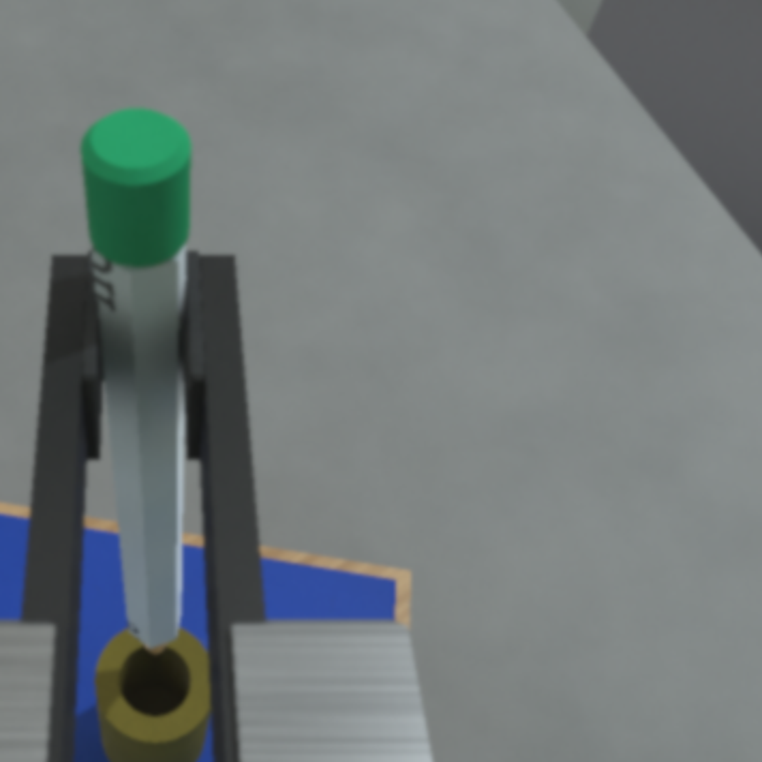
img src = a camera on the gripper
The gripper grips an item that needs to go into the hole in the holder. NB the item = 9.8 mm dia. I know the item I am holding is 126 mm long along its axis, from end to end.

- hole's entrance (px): (154,679)
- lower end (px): (156,653)
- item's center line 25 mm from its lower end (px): (154,599)
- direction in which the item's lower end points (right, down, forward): [0.02, 0.59, 0.81]
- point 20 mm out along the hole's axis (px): (155,644)
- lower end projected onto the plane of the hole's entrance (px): (155,660)
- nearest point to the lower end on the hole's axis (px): (155,673)

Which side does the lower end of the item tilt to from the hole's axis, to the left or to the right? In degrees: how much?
1° right

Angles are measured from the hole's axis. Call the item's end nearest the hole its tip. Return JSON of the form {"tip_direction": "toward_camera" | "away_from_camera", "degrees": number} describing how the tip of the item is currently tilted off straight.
{"tip_direction": "toward_camera", "degrees": 2}

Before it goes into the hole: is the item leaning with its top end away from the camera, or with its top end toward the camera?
away

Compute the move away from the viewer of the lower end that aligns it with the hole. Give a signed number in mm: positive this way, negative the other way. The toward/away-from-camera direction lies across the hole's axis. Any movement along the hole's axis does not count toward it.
-3.7
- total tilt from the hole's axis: 2°
